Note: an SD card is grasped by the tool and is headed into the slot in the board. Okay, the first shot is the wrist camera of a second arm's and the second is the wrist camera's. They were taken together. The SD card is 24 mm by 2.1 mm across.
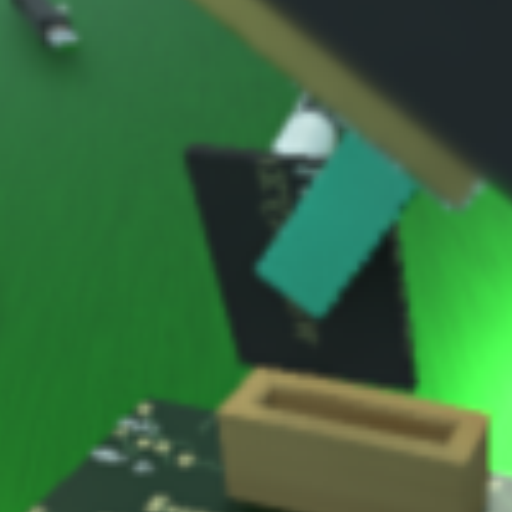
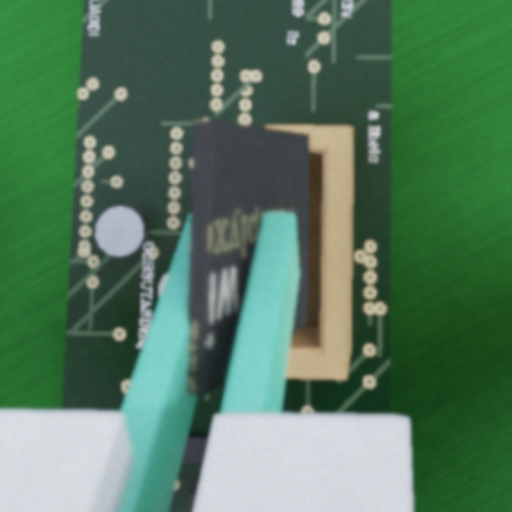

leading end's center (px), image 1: [327, 375]
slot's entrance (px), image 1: [355, 412]
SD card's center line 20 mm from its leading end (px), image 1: [302, 247]
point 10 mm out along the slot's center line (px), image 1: [353, 346]
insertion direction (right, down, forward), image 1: [-0.02, 0.84, 0.54]
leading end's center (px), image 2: [301, 226]
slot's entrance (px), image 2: [305, 249]
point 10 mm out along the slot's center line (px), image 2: [297, 261]
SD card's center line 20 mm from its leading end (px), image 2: [246, 241]
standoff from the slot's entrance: 5.0 mm
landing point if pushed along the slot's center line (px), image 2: [305, 222]
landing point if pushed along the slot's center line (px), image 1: [329, 407]

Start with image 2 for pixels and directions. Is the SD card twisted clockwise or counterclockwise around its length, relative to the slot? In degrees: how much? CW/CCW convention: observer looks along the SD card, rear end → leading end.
1° counterclockwise

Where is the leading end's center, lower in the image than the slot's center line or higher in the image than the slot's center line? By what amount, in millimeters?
3.6 mm higher

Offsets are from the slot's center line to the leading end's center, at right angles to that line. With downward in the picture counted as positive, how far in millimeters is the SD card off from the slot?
-3.6 mm

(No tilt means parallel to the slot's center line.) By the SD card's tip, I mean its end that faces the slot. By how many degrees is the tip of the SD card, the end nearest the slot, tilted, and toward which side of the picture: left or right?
11° to the right

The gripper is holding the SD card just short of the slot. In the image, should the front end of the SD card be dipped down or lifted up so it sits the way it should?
up

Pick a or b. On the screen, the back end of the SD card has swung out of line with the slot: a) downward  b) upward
b
